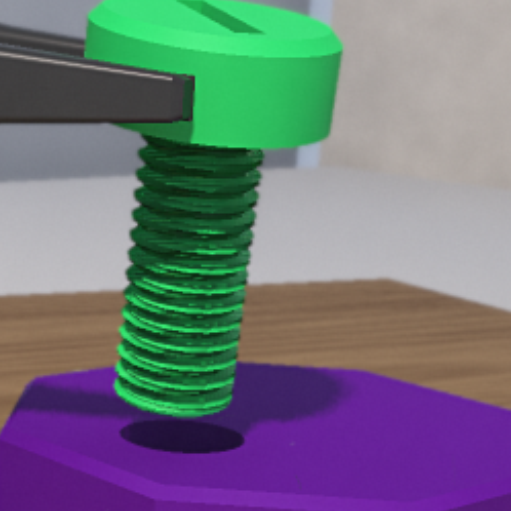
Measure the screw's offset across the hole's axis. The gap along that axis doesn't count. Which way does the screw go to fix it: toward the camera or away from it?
Away from the camera, 6.9 mm.

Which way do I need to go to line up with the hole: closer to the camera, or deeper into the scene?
Deeper into the scene.

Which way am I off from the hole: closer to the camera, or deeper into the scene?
Closer to the camera.

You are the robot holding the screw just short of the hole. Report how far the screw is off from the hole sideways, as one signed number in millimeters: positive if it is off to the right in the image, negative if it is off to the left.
-1.7 mm

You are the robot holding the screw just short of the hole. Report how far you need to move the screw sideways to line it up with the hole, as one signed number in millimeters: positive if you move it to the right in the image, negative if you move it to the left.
+1.7 mm

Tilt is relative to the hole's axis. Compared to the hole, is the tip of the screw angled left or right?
Left.

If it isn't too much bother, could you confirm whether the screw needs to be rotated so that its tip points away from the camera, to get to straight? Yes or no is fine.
No
